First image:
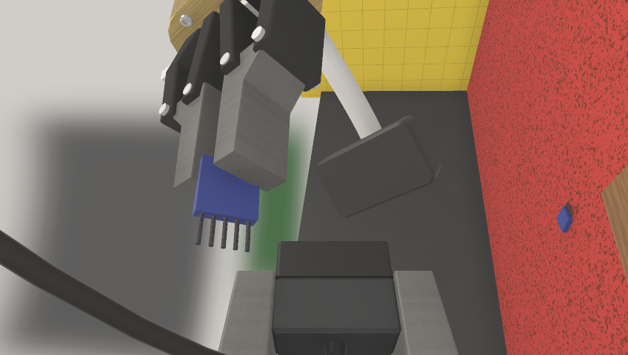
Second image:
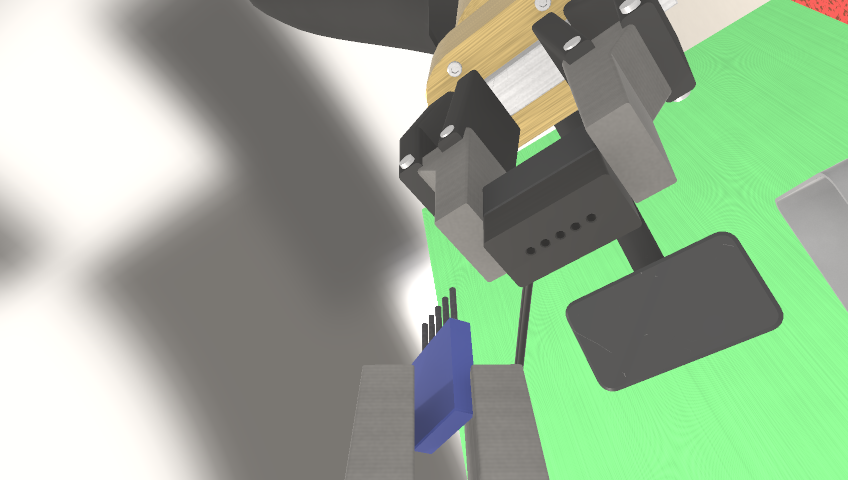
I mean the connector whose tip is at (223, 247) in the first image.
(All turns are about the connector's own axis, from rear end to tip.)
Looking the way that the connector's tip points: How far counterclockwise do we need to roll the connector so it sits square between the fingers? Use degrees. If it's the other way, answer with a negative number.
24

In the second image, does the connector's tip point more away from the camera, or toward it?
Away

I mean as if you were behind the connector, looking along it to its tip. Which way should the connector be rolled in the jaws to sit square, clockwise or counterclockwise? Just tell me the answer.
Counterclockwise

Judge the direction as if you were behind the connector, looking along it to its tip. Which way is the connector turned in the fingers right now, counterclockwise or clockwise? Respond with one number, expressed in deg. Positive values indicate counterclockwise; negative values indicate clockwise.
-24
